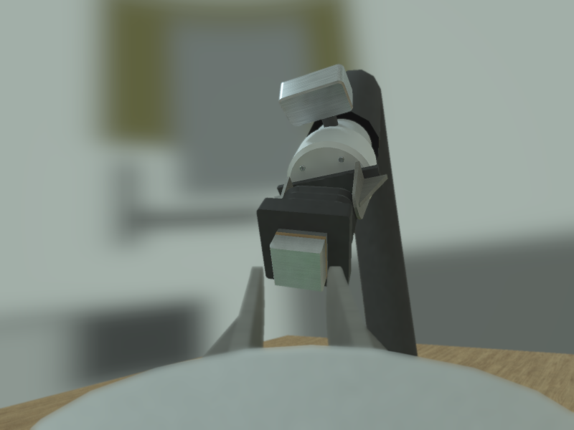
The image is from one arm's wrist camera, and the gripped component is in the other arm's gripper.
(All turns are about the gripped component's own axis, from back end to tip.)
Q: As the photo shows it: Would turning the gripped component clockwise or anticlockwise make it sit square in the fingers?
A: Anticlockwise

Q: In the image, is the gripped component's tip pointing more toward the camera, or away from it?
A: Toward
